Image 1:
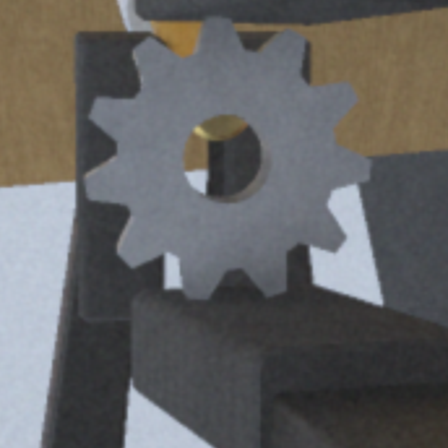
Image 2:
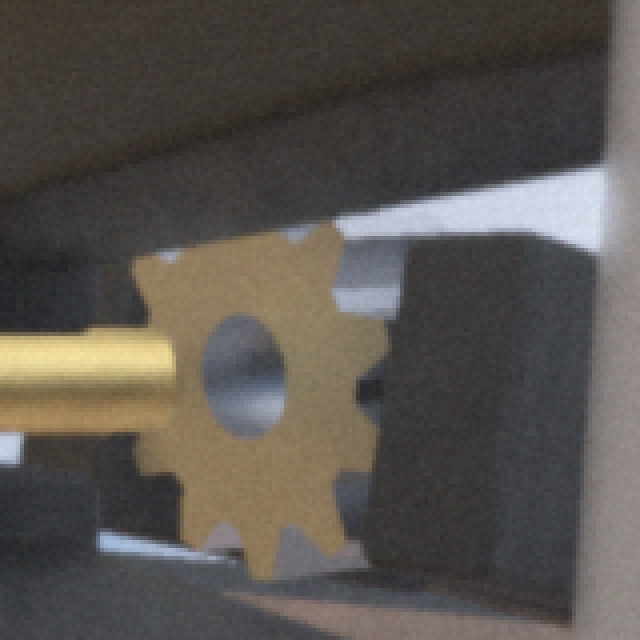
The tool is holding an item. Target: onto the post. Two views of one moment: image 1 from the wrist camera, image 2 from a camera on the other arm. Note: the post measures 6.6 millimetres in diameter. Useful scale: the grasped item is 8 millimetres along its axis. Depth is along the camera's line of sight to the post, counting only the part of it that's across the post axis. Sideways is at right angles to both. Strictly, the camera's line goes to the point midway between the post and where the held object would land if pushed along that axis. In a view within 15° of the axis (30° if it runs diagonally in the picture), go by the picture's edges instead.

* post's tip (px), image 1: x=220, y=109
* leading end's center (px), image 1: x=220, y=155
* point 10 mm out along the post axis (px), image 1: x=234, y=139
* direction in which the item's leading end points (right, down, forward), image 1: [-0.05, 0.00, 1.00]
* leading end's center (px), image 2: x=243, y=376
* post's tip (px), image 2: x=164, y=380
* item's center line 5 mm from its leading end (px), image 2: x=305, y=371
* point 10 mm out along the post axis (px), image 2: x=310, y=379
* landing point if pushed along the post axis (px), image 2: x=187, y=377
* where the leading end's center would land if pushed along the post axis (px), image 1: x=215, y=144
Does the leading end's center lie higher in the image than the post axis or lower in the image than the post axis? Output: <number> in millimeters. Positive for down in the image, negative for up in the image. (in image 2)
-0.2
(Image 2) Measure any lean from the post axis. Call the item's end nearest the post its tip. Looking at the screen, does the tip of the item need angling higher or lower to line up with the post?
Higher
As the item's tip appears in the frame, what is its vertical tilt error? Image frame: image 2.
Tip tilted down
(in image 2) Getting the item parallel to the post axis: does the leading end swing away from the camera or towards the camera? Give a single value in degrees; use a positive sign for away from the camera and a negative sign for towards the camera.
14.7
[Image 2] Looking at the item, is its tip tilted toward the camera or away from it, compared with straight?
toward
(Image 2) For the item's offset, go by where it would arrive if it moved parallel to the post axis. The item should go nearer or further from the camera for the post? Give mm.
Further, 3.4 mm.
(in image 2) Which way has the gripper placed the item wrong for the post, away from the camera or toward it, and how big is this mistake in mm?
Toward the camera, 3.4 mm.
